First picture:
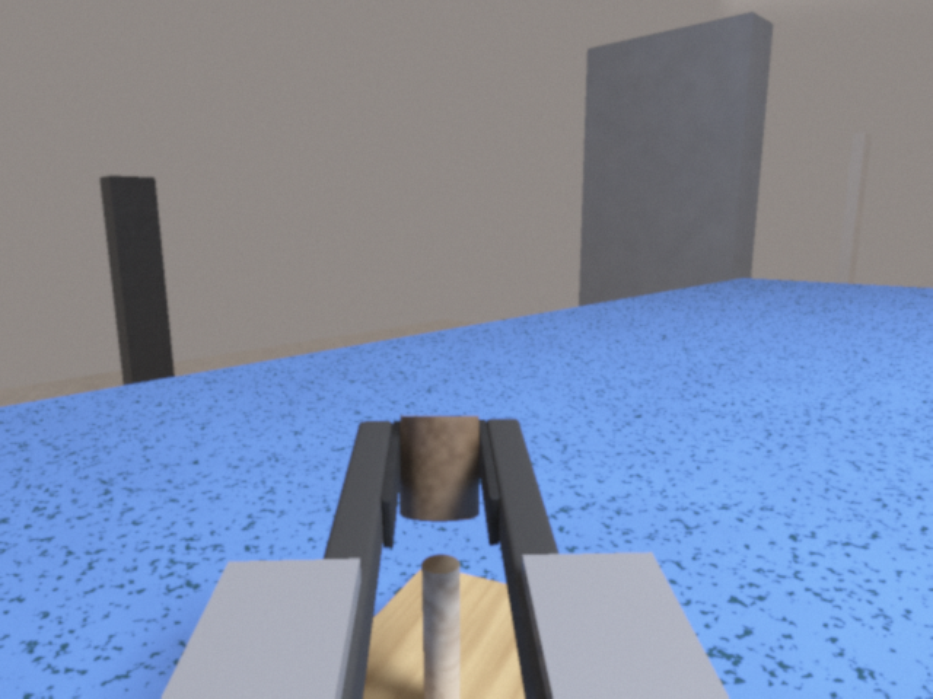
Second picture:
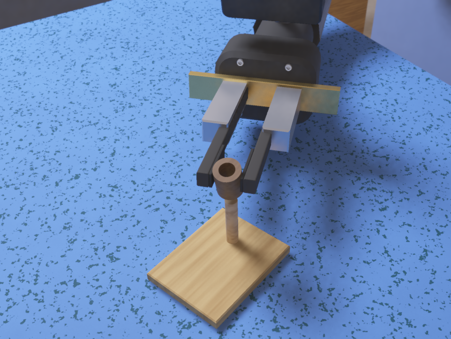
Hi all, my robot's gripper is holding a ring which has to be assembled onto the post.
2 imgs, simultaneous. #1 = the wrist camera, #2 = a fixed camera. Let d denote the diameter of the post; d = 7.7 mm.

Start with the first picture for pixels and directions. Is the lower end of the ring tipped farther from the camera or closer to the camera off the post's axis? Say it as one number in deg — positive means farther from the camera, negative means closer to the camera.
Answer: -17
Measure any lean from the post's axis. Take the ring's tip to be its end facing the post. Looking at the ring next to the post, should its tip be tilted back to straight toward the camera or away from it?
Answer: Its tip should be tilted back away from the camera.
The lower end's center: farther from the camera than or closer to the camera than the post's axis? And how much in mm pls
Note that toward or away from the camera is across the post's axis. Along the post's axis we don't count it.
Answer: Farther, 0.9 mm
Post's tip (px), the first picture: [440, 563]
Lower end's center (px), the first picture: [439, 515]
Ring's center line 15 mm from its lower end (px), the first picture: [439, 440]
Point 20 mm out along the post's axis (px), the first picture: [439, 471]
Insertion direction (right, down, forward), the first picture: [0.01, 0.98, 0.20]
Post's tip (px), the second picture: [231, 199]
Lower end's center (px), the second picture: [230, 188]
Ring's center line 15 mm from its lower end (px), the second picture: [227, 174]
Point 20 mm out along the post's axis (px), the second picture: [230, 174]
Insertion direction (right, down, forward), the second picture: [0.03, 0.75, 0.66]
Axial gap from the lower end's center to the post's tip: 10.3 mm
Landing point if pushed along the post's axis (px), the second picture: [230, 201]
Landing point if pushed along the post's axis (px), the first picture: [440, 561]
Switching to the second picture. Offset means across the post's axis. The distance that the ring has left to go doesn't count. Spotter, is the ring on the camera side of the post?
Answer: Yes
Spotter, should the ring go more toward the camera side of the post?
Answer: No
